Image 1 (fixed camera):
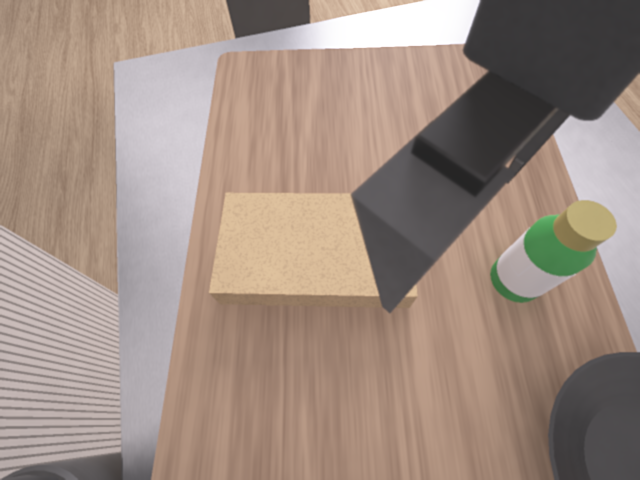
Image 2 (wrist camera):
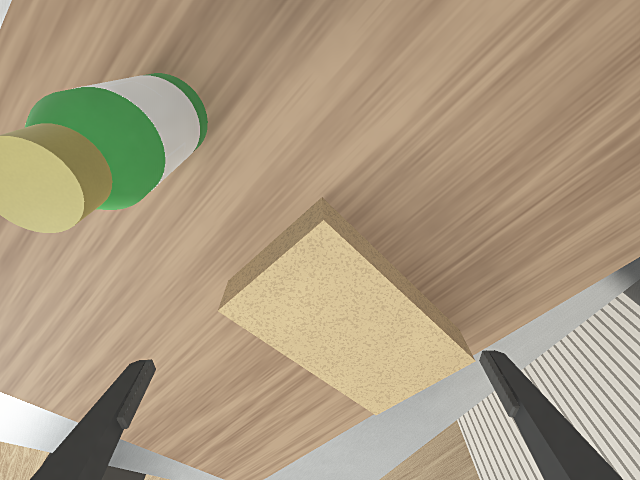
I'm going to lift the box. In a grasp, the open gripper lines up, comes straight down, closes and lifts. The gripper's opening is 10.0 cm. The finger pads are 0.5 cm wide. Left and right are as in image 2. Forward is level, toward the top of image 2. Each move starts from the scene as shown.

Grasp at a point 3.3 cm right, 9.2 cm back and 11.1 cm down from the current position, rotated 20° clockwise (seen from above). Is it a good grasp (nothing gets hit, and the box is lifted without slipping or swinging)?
No

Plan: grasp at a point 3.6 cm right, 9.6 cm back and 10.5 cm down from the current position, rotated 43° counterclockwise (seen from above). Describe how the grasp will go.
It's held firmly, and lifts cleanly.

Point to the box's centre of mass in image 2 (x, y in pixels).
(352, 321)

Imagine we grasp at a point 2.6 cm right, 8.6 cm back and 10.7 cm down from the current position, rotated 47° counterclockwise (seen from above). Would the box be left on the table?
No.

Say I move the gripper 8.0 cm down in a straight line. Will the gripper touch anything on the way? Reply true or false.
false

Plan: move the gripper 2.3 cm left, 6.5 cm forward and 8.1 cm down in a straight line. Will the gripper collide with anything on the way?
Yes

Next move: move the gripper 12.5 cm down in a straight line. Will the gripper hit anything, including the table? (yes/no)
yes

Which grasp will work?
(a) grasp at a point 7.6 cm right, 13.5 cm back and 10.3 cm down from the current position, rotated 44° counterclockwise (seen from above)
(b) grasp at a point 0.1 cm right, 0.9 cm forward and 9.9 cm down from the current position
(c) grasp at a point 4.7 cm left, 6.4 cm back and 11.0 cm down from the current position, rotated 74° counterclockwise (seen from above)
(a)

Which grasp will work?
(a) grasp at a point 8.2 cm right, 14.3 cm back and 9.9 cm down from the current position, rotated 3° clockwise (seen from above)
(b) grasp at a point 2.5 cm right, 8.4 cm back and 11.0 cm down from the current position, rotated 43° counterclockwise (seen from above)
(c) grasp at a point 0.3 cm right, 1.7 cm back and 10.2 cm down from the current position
(b)
